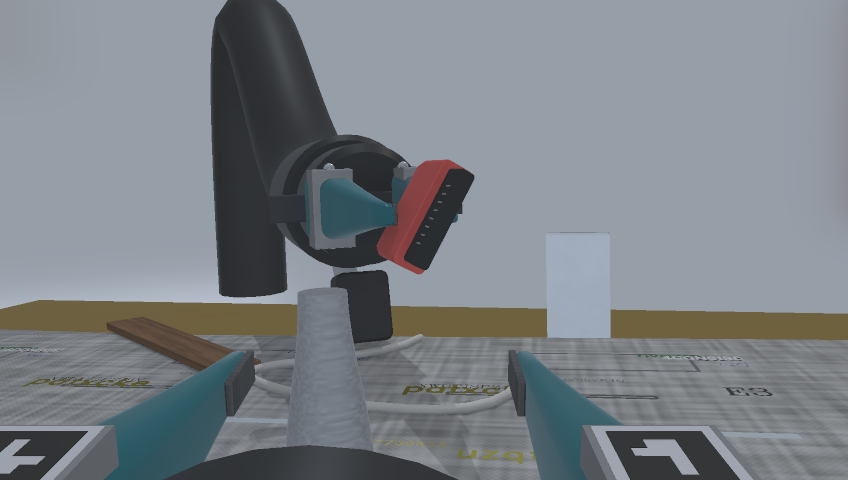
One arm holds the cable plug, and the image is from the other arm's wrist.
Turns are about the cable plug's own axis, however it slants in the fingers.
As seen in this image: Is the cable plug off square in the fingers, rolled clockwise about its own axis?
Yes
